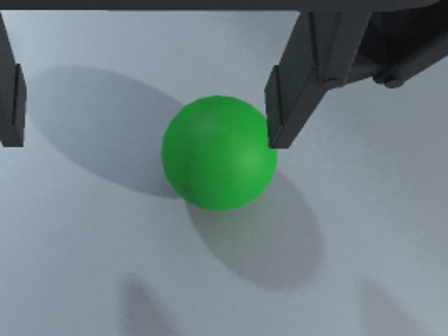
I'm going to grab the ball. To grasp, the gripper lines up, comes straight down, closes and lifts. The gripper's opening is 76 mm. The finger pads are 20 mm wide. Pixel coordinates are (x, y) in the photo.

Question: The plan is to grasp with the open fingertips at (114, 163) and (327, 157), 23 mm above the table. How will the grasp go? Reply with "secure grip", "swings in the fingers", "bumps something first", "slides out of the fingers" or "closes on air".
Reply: secure grip
